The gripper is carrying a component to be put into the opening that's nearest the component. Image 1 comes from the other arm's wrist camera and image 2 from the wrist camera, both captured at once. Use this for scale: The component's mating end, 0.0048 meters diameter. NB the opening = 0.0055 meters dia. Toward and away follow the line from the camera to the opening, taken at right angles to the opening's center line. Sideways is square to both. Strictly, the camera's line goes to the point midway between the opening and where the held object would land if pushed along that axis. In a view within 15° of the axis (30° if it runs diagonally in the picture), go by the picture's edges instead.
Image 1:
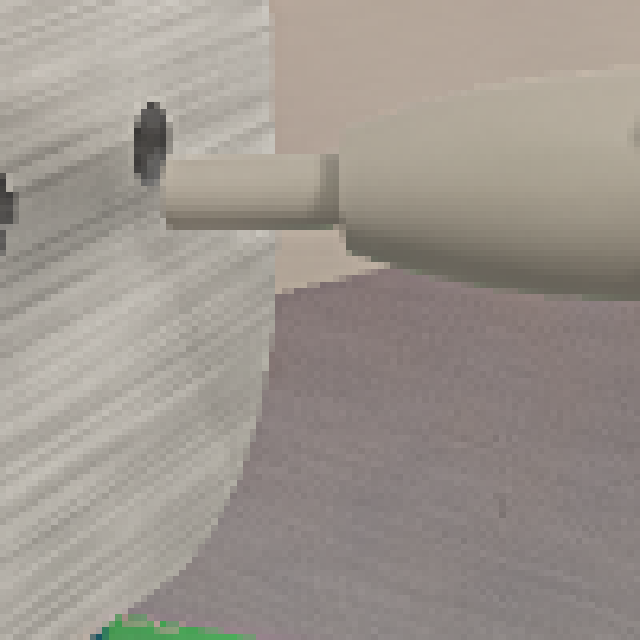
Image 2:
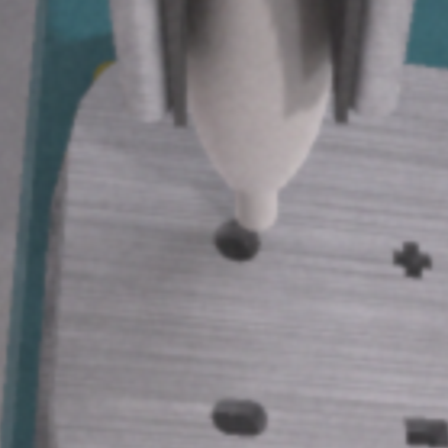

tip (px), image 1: (169, 193)
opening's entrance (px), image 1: (151, 144)
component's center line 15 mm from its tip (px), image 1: (399, 188)
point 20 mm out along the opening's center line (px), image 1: (438, 164)
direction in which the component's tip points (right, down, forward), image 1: [-0.98, 0.06, 0.20]
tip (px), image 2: (256, 213)
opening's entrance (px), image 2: (237, 240)
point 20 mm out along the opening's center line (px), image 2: (284, 150)
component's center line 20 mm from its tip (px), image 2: (257, 122)
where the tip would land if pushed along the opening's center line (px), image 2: (251, 222)
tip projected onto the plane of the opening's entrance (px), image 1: (140, 191)
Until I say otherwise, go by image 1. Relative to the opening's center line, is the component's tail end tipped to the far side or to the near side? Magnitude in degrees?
14° to the far side
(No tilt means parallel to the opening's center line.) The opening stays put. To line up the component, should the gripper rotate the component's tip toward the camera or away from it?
Rotate the tip 14° away from the camera.
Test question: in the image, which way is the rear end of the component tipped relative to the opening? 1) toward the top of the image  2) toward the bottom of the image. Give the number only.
1
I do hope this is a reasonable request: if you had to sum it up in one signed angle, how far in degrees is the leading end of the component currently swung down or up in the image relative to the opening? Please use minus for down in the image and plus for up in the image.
-5°
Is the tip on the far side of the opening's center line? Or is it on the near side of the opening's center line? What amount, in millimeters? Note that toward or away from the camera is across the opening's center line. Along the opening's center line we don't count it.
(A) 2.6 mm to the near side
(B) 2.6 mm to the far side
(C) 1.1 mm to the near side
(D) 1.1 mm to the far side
C
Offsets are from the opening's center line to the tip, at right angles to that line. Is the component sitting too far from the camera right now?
No
